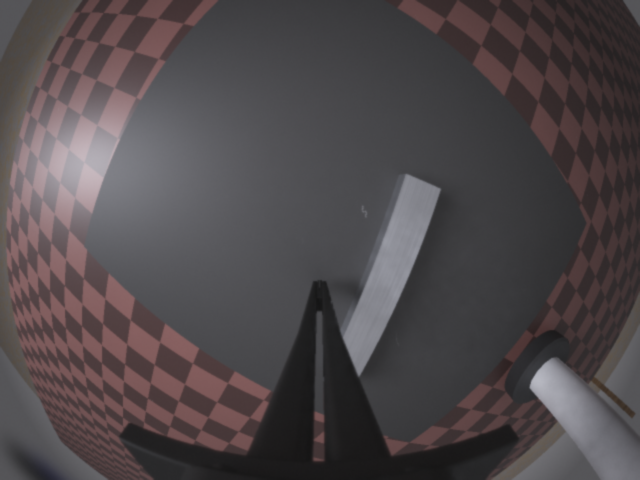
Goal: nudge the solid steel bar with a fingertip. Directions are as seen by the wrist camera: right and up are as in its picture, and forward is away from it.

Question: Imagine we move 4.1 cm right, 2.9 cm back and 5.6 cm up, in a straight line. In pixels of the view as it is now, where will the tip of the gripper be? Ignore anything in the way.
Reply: (399, 187)

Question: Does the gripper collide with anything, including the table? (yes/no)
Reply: no

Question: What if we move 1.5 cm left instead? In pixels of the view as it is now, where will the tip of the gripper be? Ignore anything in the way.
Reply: (295, 286)
